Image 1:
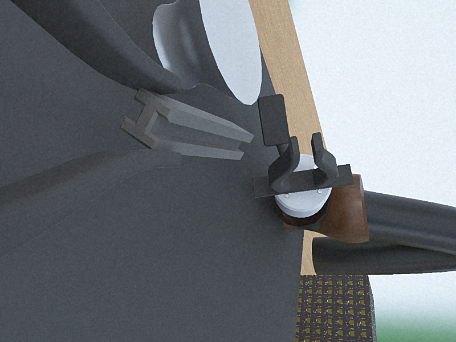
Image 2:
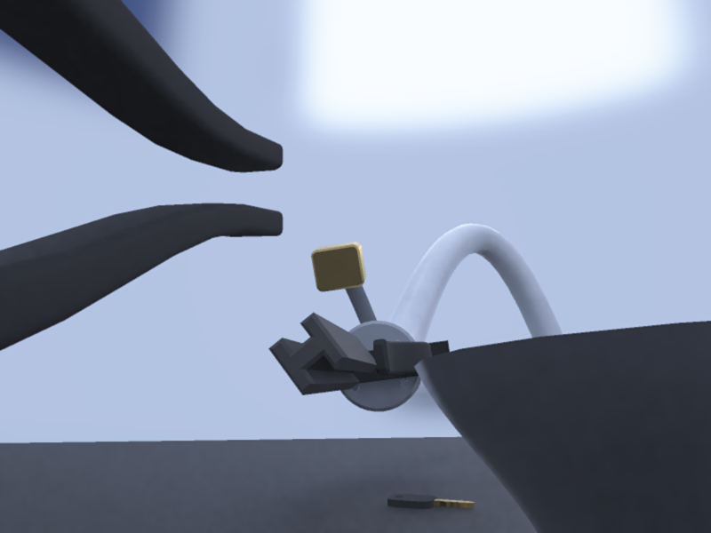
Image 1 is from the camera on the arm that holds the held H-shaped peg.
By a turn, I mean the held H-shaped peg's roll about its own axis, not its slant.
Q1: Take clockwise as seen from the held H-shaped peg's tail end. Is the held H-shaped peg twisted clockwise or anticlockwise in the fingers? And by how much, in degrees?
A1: clockwise, 31.4 deg

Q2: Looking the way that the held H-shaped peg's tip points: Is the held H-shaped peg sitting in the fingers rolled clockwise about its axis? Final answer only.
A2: yes

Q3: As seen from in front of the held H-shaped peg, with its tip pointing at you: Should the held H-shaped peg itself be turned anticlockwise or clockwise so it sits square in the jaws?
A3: clockwise

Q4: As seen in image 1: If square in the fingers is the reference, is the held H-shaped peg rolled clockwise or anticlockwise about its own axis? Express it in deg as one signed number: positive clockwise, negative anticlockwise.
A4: 31.4

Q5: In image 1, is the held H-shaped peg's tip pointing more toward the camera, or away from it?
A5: away
